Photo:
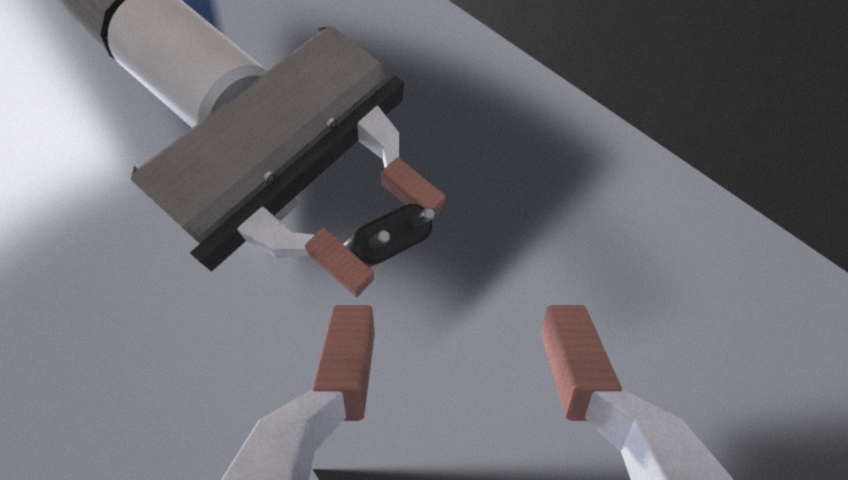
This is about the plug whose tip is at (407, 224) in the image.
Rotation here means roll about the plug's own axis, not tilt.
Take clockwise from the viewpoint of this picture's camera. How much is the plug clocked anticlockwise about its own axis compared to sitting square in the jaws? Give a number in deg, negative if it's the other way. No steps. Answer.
-18
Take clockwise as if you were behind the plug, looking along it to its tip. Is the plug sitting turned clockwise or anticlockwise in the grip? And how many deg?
18° anticlockwise
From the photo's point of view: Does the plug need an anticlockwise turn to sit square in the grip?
yes
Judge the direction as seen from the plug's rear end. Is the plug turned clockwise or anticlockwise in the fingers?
anticlockwise
